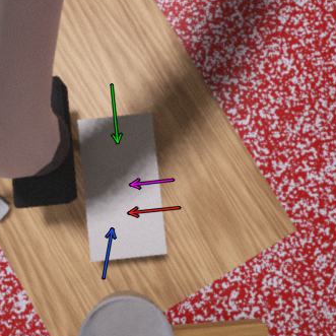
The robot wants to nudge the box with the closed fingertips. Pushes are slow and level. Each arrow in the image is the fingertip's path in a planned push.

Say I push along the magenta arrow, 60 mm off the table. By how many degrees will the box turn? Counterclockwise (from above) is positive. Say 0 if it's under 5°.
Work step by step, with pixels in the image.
The push goes from [173, 179] to [131, 184].
In the image, it goes mostly left.
The center of mass is at [122, 184].
The push's line passes through the center of mass.
Pushing left, through the center of mass, slides it with almost no turn.
Answer: 0
